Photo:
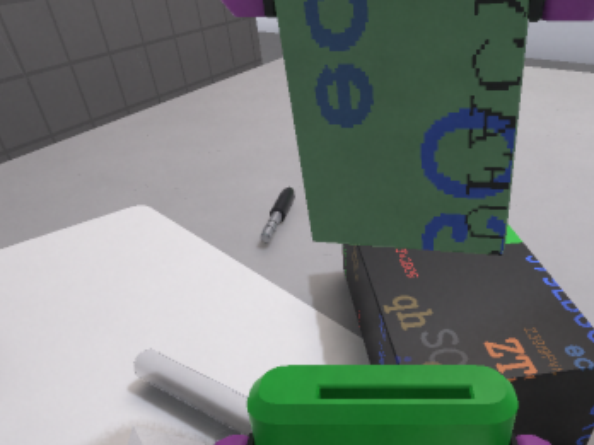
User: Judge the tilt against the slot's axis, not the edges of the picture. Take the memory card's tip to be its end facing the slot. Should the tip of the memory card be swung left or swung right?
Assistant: It should be swung left.

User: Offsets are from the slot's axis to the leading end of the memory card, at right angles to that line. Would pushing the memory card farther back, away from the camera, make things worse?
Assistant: No

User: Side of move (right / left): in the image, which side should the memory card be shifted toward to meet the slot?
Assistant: Left

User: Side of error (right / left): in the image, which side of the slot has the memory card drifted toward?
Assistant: Right

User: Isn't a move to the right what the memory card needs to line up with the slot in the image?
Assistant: No

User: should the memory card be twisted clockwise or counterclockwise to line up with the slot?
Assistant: counterclockwise
